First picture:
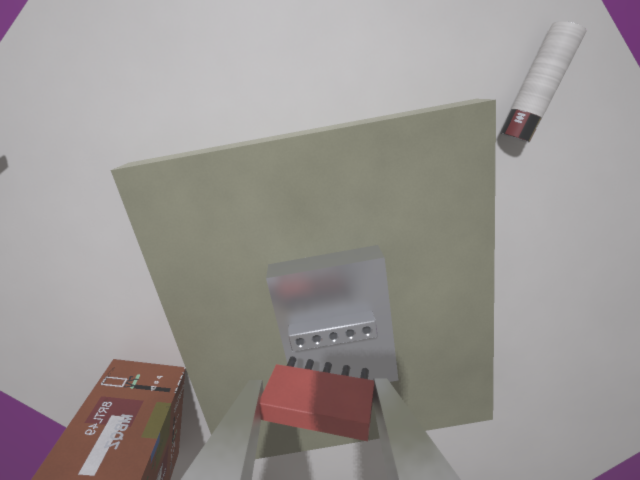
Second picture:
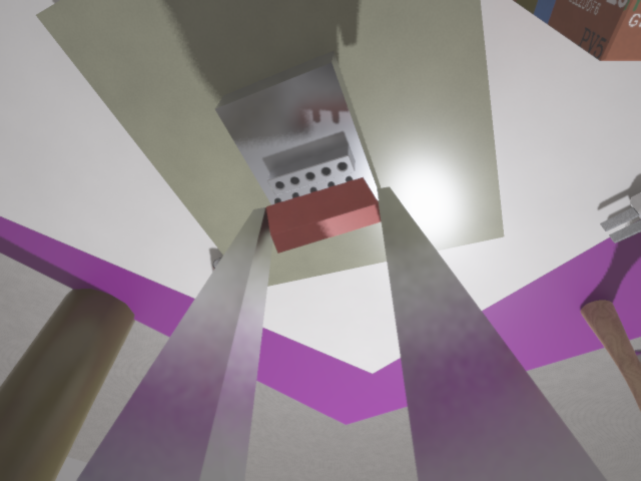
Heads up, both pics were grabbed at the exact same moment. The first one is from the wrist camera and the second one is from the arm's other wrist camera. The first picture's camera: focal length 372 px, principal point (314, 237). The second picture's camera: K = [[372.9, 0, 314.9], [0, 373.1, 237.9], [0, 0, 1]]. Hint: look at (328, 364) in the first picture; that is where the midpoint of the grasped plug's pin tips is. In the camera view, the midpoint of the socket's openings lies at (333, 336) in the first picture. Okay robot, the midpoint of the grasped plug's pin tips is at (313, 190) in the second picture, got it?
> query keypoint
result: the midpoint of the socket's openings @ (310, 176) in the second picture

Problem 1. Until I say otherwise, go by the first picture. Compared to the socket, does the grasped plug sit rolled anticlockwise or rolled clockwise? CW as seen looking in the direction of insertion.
Clockwise
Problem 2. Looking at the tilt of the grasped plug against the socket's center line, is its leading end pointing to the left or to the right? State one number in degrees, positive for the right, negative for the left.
17
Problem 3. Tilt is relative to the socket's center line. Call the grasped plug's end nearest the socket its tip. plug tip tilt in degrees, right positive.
17
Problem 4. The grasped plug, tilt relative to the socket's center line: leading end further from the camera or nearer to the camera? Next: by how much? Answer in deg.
1° nearer
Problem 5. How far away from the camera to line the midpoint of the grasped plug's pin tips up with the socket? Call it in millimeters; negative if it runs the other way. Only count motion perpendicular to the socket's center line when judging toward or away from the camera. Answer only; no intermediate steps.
-2.4
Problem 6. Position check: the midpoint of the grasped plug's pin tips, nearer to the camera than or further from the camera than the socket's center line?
Further
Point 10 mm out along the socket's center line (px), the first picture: (335, 350)
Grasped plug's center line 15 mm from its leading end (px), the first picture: (320, 391)
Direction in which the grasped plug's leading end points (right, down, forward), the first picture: [0.24, -0.40, 0.88]
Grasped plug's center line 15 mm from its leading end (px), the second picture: (319, 208)
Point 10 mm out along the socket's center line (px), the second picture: (308, 188)
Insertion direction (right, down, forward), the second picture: [0.08, -0.68, 0.73]
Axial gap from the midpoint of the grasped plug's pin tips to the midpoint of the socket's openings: 15.7 mm
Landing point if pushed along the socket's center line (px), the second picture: (316, 170)
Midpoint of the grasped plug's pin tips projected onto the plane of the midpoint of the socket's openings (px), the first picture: (325, 342)
